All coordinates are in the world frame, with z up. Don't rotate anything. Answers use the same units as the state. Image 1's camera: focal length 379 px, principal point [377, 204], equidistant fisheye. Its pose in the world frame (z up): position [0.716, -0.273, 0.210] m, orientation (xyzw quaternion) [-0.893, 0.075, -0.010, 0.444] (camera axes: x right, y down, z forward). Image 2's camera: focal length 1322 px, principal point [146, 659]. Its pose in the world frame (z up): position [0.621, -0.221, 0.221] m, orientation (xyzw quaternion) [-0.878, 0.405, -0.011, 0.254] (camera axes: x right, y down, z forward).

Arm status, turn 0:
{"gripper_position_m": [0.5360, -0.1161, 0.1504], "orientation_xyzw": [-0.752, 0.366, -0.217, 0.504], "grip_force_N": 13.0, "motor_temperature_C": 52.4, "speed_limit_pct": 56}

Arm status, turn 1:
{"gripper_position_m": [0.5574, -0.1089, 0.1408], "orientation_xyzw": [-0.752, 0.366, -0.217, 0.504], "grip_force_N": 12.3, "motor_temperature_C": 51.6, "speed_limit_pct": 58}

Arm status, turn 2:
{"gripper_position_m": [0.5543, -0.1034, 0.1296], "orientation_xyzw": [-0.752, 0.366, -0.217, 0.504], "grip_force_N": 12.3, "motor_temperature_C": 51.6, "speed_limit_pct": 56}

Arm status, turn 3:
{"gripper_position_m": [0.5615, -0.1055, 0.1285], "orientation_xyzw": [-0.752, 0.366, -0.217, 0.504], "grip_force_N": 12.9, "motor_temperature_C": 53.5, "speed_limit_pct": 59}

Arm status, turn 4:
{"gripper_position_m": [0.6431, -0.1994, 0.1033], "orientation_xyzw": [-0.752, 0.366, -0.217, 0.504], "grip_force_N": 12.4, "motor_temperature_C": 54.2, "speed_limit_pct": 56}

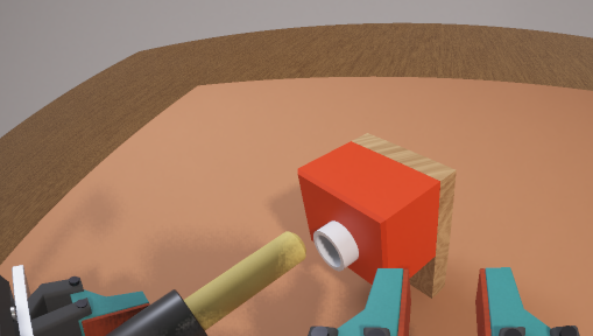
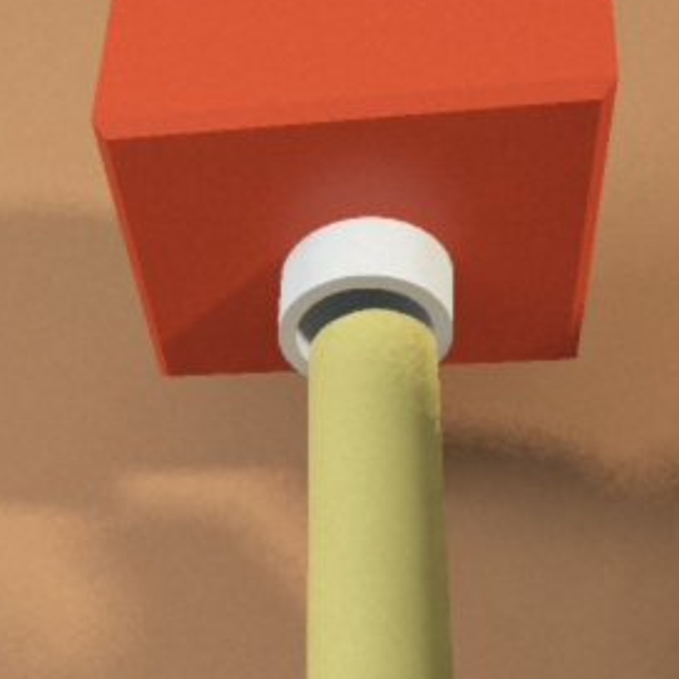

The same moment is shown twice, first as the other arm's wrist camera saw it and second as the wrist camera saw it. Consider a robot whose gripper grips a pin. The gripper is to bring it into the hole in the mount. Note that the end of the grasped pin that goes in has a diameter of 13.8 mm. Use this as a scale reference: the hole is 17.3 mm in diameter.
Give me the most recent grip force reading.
12.4 N
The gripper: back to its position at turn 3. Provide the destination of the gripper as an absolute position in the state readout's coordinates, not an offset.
[0.5615, -0.1055, 0.1285]
